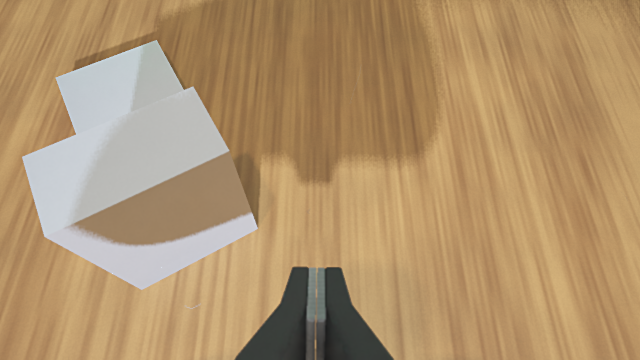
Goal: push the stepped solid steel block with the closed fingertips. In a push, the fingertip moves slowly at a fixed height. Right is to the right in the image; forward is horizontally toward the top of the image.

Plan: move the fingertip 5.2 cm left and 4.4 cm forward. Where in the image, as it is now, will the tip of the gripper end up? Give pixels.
(171, 170)

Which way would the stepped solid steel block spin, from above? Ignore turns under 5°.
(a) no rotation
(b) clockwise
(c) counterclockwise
a

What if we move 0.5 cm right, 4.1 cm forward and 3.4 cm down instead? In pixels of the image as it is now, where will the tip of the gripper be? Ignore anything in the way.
(329, 216)

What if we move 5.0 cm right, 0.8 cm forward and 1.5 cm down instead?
(458, 283)

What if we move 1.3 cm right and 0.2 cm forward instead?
(358, 293)

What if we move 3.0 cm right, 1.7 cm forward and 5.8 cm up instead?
(471, 152)

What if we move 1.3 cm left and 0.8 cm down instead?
(274, 303)

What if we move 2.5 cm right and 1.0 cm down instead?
(391, 305)
